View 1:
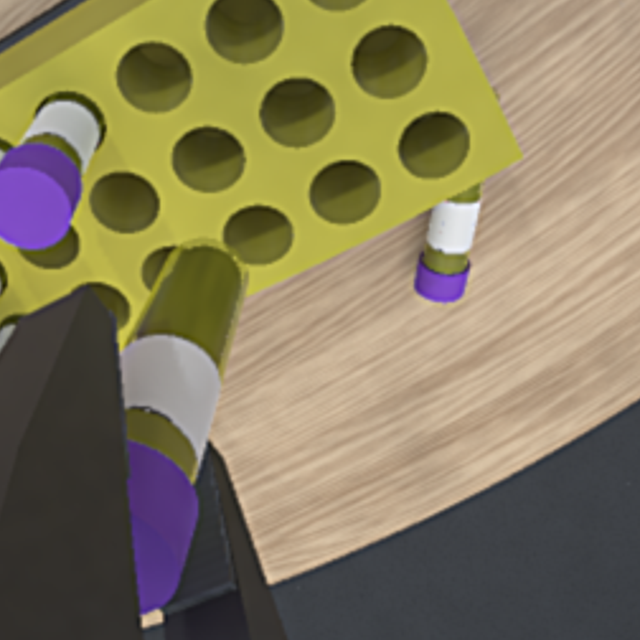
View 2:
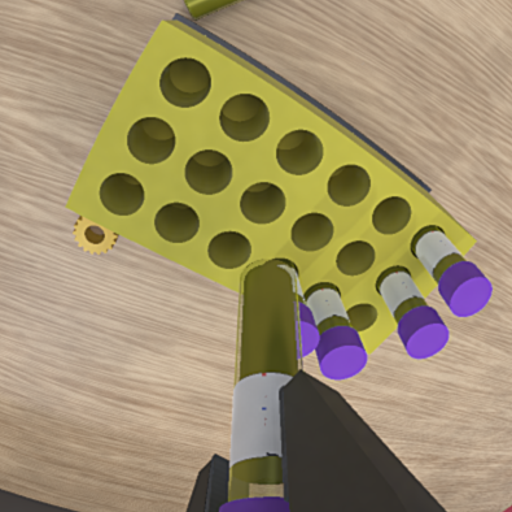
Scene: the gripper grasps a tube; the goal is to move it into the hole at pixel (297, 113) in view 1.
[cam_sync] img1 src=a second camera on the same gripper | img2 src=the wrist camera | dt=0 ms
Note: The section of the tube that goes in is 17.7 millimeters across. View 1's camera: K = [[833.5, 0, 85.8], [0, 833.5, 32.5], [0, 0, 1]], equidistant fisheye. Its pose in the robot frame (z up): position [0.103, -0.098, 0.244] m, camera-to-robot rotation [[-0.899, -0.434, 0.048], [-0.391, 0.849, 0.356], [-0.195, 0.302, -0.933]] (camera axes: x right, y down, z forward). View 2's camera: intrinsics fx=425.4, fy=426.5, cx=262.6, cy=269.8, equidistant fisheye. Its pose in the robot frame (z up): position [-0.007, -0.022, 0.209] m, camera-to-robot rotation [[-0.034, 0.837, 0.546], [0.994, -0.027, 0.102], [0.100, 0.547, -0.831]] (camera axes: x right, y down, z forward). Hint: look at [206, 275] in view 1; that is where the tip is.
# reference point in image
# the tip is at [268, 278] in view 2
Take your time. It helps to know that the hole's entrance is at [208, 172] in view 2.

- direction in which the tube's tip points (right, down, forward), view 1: [0.29, -0.15, 0.95]
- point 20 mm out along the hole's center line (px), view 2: [207, 190]
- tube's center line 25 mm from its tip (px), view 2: [268, 341]
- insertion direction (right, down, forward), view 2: [-0.10, -0.55, 0.83]
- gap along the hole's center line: 60 mm
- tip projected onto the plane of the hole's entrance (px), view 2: [252, 200]
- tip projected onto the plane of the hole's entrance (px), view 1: [221, 149]
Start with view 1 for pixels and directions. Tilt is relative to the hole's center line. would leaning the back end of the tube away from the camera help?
yes
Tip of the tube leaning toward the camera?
No
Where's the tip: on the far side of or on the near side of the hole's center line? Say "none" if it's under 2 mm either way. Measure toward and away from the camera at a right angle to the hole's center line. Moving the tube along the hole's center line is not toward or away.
far side
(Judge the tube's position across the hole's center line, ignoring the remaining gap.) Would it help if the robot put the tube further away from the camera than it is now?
No
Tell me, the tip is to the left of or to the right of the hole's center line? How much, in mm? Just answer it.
20 mm left
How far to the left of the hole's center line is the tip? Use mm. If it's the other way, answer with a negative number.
20
